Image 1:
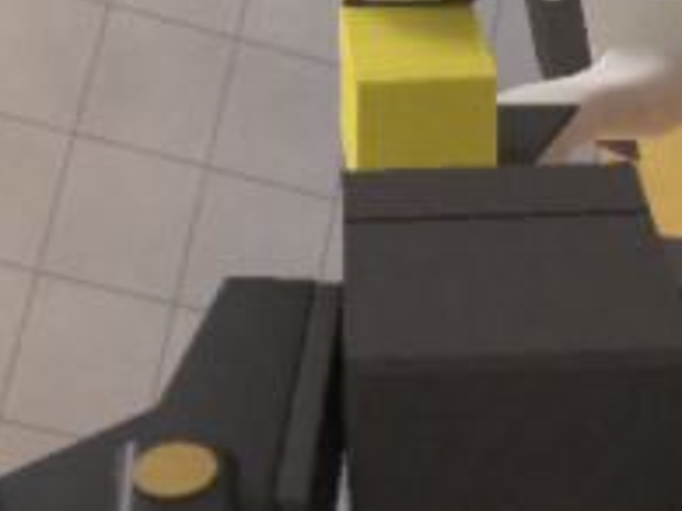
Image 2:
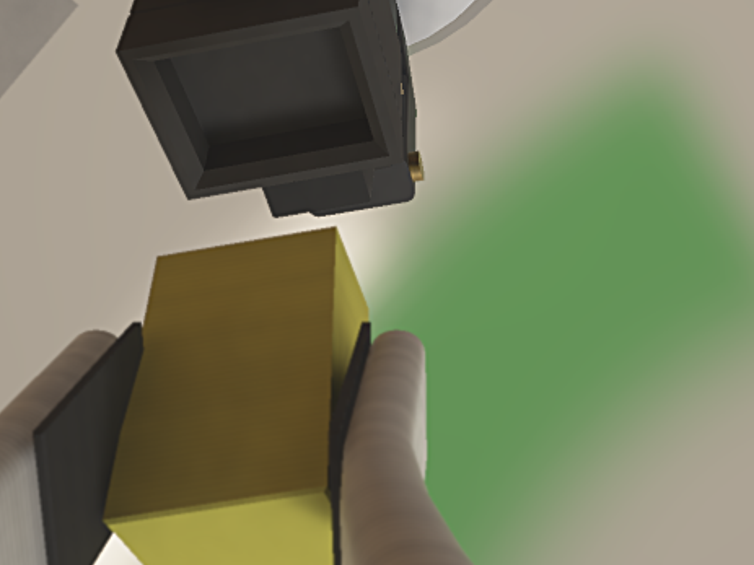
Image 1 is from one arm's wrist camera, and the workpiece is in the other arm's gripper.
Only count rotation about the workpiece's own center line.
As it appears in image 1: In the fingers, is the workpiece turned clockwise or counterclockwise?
clockwise
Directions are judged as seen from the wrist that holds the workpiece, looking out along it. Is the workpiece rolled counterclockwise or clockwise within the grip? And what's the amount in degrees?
counterclockwise, 9.6 deg
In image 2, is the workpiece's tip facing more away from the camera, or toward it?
away
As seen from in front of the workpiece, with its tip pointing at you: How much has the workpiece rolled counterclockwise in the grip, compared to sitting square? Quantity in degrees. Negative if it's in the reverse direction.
-9.6
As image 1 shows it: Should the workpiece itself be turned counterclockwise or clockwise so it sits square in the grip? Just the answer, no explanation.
counterclockwise
